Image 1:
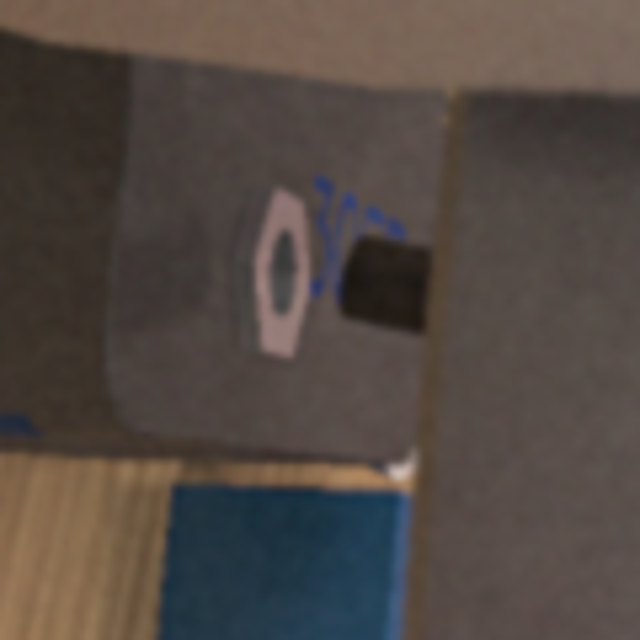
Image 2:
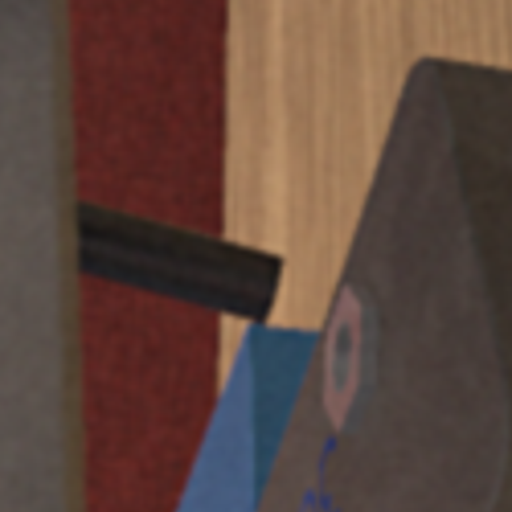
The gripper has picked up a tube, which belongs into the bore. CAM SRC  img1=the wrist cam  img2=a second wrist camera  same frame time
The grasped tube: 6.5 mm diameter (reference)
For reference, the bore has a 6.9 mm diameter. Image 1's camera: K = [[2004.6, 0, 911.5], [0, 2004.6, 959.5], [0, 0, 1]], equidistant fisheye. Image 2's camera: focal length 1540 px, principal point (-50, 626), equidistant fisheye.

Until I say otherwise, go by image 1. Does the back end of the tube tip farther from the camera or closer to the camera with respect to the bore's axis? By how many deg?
5° closer

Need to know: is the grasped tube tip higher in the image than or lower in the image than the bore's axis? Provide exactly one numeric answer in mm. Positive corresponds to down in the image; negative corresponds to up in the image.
0.1

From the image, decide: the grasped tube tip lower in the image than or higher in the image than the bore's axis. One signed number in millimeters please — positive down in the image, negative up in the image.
0.1

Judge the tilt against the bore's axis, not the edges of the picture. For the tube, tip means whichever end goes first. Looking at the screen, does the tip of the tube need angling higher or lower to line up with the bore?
Lower

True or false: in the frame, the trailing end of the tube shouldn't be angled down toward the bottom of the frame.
True

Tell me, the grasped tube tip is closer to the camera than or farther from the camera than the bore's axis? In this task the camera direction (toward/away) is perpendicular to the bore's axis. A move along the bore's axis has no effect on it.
closer

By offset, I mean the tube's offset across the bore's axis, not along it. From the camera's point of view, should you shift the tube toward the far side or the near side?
The far side

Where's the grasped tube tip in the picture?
(357, 276)

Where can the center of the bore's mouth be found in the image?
(283, 274)

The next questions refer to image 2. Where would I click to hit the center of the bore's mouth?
(341, 357)

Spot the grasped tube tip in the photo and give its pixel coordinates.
(274, 290)

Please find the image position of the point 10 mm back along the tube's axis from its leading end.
(166, 260)

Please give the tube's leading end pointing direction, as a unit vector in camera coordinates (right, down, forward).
[0.96, 0.27, -0.04]

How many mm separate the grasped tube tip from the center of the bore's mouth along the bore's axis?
7.9 mm

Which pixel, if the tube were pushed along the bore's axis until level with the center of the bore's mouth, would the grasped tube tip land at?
(358, 300)

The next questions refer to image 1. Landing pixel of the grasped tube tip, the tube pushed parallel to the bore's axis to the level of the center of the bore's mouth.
(254, 275)

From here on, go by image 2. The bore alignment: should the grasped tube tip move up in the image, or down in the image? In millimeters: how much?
5.4 mm down
